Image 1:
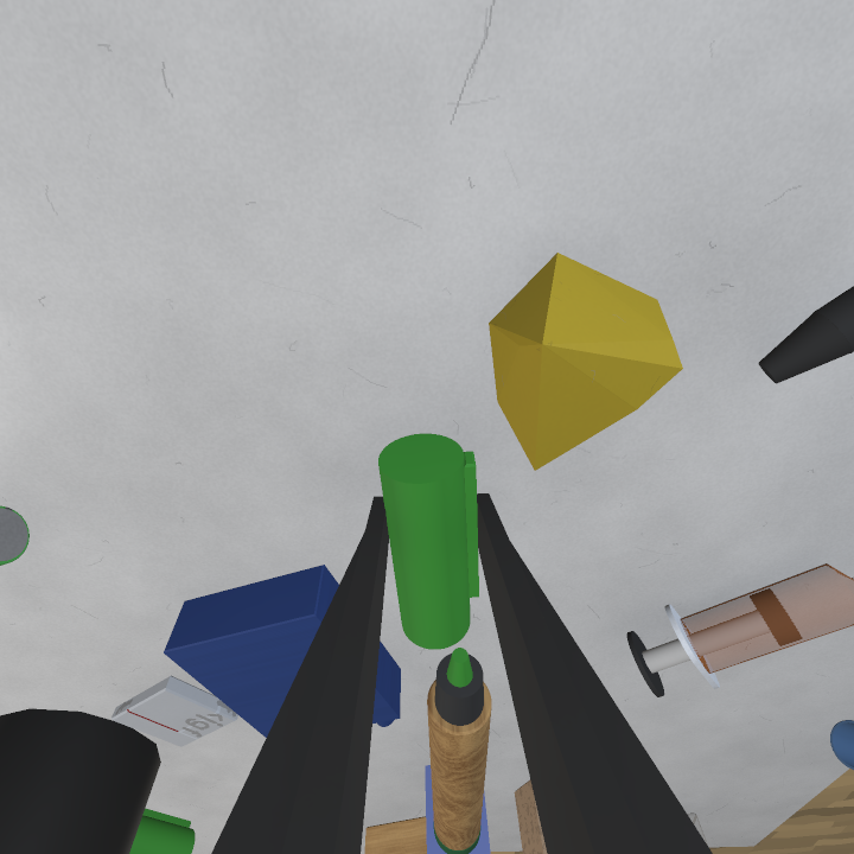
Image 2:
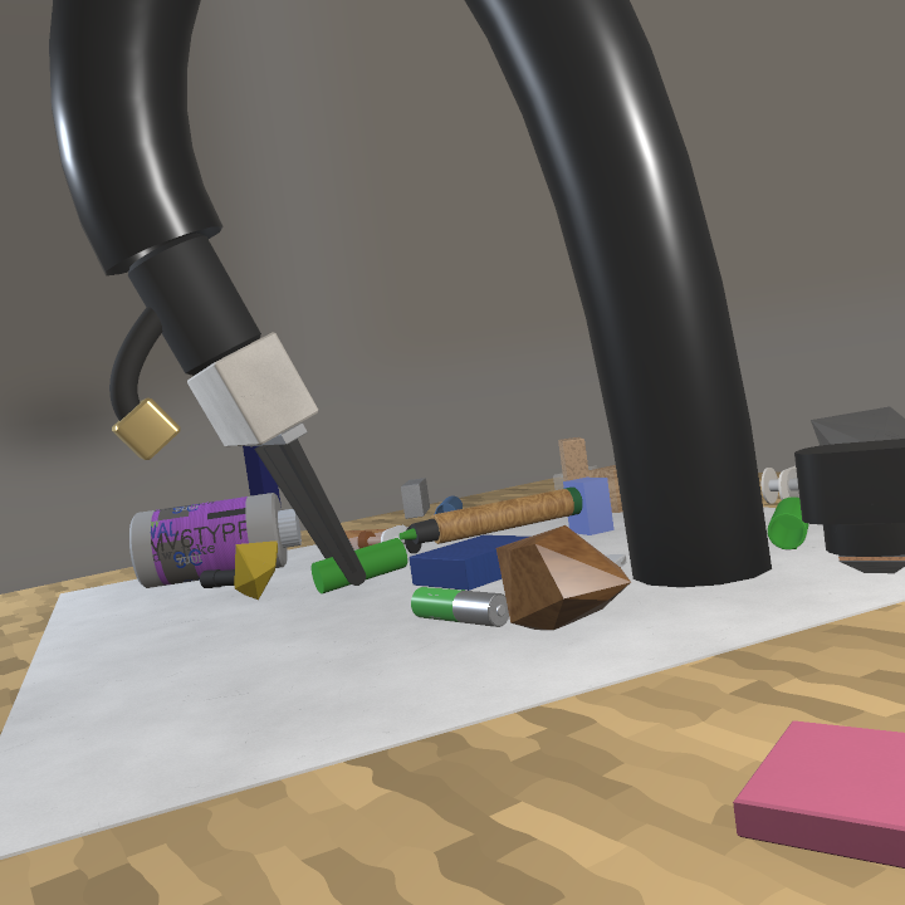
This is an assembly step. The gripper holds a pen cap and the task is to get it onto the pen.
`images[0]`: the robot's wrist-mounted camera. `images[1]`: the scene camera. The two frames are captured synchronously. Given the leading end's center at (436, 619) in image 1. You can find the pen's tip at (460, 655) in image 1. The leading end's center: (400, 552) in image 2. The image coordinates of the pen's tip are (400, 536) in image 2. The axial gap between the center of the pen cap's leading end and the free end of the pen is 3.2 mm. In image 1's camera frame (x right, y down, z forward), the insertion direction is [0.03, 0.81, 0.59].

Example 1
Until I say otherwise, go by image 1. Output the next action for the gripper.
Swing the pen cap's back end 2° right and 4° towards the camera, pivoting on its leading end. Move the pen cap 6 mm right and 8 mm towards the camera. Then guide it straight on.
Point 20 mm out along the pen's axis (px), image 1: (460, 608)
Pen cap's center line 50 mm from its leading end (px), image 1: (422, 467)
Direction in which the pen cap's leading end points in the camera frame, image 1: [0.07, 0.85, 0.52]
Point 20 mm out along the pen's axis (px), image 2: (369, 543)
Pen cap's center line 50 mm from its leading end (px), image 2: (322, 576)
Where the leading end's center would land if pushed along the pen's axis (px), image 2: (405, 551)
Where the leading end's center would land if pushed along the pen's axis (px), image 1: (436, 626)
